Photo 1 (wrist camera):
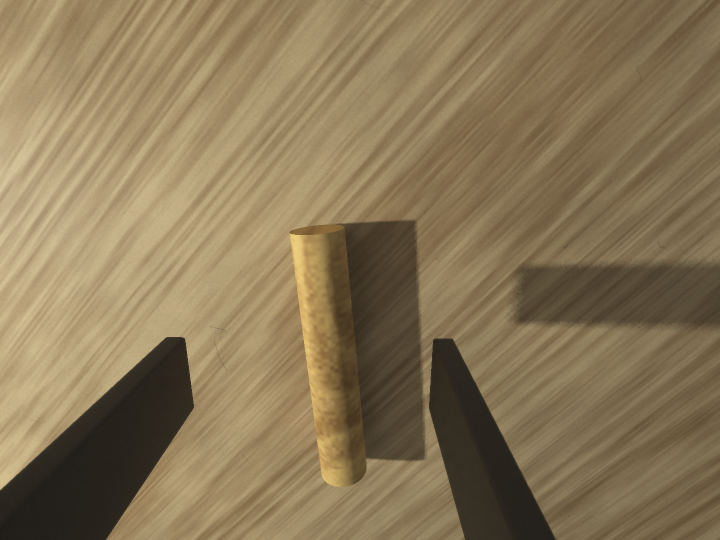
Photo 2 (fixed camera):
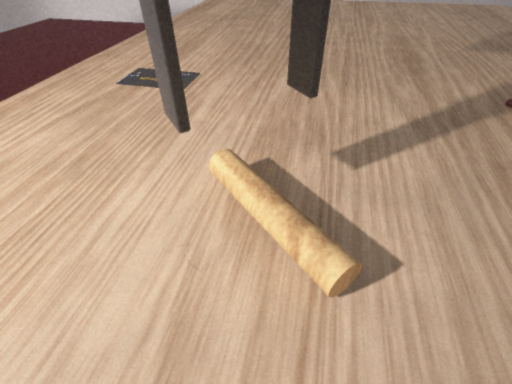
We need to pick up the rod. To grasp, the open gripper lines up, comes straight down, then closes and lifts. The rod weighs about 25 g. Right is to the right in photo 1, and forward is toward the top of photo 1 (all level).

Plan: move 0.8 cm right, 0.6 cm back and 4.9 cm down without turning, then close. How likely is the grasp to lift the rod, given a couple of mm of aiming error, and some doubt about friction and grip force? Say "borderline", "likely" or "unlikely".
borderline
